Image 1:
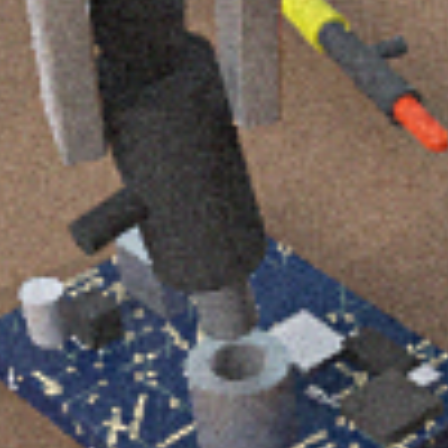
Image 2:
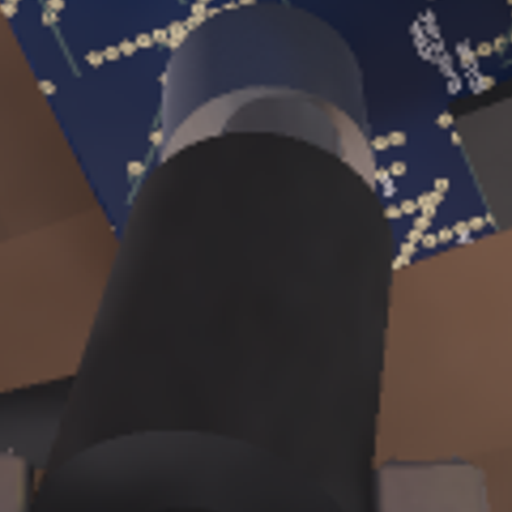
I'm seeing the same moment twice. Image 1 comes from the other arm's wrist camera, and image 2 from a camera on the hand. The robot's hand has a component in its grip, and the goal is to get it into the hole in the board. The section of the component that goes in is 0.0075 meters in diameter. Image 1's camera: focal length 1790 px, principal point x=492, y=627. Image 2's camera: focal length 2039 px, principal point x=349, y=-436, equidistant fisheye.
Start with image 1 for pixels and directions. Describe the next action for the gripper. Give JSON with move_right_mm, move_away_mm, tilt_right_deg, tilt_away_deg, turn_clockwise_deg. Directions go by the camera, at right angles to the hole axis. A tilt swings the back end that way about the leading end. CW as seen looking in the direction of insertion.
{"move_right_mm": 0.2, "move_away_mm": -4.2, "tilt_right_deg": 7, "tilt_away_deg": 3, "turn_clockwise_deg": 0}
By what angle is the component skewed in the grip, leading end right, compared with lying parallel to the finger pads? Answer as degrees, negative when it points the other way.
8
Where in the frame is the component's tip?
x=231, y=322
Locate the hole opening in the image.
x=238, y=361
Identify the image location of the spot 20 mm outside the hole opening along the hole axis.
x=220, y=233
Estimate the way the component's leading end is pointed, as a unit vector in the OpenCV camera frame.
[0.12, 0.61, 0.78]
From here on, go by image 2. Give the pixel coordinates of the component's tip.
x=281, y=146
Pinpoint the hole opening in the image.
x=267, y=182
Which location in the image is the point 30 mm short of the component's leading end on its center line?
x=218, y=441
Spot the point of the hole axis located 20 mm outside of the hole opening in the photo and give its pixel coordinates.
x=278, y=357
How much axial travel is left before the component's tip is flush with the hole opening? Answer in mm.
3 mm
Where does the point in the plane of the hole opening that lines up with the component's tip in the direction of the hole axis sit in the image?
x=279, y=123
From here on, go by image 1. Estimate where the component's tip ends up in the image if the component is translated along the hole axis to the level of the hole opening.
x=234, y=340
